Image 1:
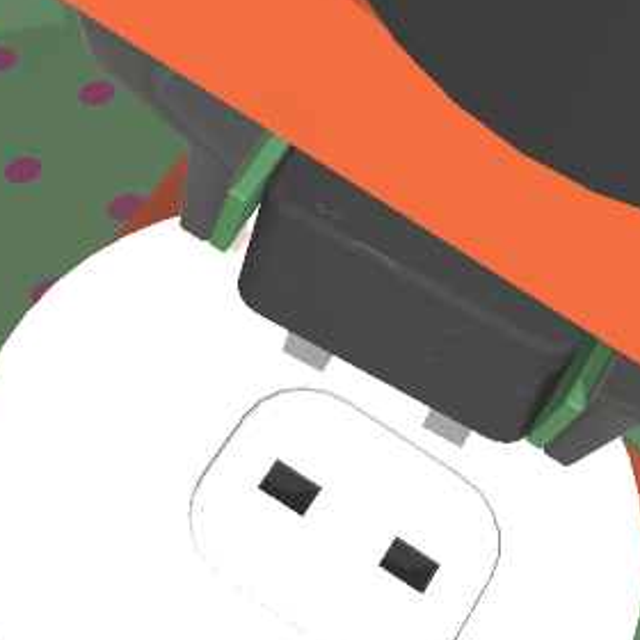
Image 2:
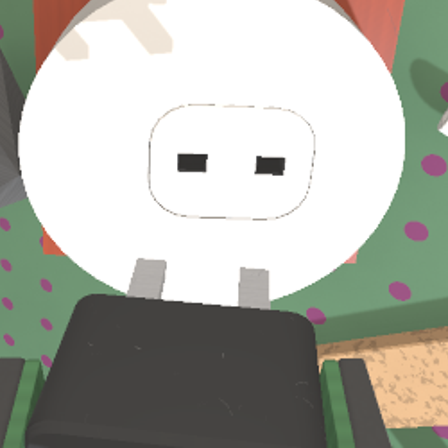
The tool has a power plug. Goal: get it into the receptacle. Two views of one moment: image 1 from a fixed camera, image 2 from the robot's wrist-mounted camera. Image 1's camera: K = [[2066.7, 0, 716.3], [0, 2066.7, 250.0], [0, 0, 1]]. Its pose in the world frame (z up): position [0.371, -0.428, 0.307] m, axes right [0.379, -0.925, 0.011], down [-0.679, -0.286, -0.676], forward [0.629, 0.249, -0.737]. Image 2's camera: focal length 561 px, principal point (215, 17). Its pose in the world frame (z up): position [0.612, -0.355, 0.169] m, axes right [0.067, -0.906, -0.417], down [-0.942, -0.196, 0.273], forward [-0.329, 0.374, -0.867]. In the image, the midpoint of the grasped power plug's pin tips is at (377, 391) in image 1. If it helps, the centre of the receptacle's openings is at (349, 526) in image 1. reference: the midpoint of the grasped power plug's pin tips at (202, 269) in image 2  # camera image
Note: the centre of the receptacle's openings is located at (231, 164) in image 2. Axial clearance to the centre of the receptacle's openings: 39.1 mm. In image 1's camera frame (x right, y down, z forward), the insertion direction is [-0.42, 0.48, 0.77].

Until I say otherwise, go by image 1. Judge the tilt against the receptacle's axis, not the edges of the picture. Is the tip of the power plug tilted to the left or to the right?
The tip is tilted to the right.
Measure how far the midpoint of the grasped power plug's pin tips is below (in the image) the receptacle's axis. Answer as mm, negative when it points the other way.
-3.2
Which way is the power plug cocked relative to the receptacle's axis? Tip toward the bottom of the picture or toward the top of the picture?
Down
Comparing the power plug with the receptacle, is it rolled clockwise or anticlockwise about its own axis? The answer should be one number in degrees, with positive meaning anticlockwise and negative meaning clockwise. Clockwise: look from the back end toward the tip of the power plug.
+2
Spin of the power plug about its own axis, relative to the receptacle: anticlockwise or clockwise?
Anticlockwise
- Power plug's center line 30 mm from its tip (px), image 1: (426, 275)
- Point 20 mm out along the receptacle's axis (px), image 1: (388, 475)
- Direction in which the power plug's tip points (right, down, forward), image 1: [-0.33, 0.55, 0.77]
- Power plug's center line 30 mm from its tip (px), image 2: (184, 403)
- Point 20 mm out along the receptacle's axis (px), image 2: (236, 211)
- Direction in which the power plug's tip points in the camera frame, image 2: [0.08, -0.31, 0.95]
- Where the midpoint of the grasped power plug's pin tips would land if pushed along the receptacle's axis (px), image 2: (201, 164)
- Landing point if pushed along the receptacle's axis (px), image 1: (302, 498)
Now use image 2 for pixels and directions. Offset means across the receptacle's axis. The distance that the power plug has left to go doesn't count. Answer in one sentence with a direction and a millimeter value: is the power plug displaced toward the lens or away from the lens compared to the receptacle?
It is displaced 0.6 mm toward the lens.
